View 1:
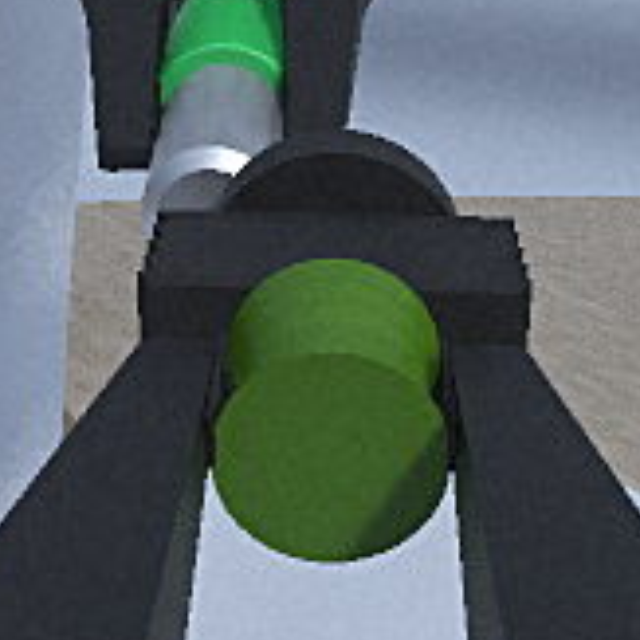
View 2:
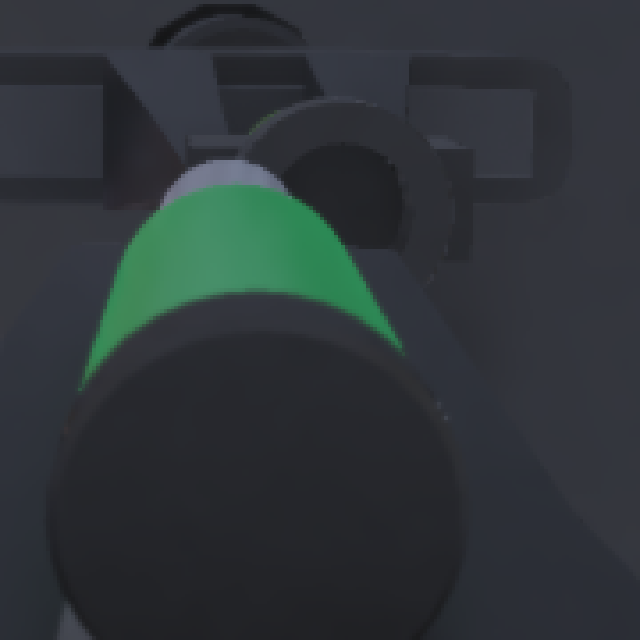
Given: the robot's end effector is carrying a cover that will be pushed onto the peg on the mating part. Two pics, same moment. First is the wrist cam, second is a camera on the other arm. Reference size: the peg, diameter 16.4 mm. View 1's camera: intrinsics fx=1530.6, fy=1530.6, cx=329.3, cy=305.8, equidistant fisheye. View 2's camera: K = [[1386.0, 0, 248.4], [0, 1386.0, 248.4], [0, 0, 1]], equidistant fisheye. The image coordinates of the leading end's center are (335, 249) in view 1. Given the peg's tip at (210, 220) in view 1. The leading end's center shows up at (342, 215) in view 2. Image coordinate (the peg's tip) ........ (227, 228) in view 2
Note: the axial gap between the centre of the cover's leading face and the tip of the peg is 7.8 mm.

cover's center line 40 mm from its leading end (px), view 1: (331, 421)
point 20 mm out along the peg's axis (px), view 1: (201, 289)
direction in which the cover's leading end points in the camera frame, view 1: [0.01, -0.40, 0.92]
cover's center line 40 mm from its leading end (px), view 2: (305, 175)
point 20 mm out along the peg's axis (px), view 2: (225, 203)
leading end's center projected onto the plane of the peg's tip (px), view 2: (348, 225)
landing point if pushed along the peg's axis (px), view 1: (333, 224)

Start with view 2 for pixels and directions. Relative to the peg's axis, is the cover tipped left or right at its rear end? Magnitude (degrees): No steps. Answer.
left, 2.2°

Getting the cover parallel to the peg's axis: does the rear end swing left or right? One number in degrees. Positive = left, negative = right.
-2.2

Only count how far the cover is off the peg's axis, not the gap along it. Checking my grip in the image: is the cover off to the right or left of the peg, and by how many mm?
Right, 14.0 mm
